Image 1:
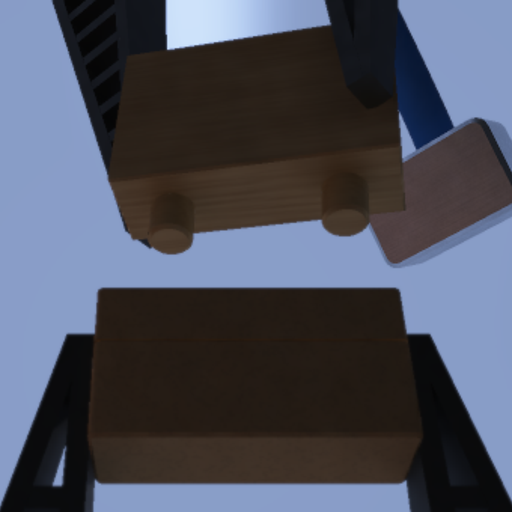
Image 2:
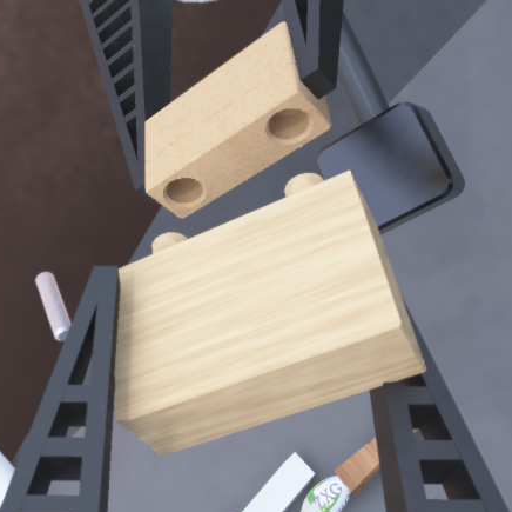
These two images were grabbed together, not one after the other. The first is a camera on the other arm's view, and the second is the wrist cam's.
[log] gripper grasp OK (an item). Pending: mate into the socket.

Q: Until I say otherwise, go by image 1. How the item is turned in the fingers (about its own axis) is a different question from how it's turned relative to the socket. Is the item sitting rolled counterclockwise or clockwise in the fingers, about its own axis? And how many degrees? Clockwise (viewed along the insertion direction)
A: 27.6 degrees counterclockwise
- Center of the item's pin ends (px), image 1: (256, 232)
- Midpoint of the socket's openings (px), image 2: (234, 161)
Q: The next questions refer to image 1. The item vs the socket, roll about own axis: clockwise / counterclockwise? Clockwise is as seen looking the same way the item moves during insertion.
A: Clockwise
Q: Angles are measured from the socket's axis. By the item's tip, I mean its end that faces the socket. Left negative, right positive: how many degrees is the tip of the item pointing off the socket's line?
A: -3.9°
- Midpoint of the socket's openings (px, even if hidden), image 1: (246, 314)
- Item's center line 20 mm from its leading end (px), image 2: (249, 296)
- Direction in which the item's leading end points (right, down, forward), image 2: [-0.07, -0.77, 0.63]
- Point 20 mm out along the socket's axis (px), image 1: (241, 213)
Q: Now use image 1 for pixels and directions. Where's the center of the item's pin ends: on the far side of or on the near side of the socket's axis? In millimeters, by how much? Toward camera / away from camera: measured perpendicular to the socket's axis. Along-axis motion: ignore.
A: 6 mm to the far side
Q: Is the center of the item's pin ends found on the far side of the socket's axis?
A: Yes
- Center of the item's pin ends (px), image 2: (235, 215)
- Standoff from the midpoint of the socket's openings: 21 mm
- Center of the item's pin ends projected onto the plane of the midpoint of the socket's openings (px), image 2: (227, 141)
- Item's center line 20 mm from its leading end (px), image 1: (259, 146)
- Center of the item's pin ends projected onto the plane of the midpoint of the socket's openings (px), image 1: (261, 337)
